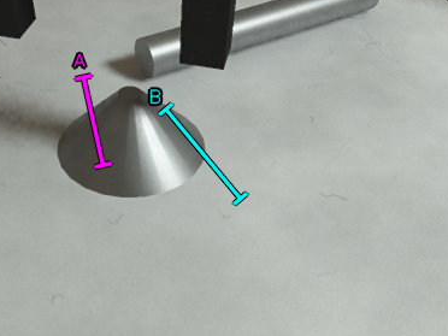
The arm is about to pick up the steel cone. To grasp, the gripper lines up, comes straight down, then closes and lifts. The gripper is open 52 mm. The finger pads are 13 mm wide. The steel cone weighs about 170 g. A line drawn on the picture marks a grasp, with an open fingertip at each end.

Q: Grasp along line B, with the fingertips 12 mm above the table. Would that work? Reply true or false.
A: false
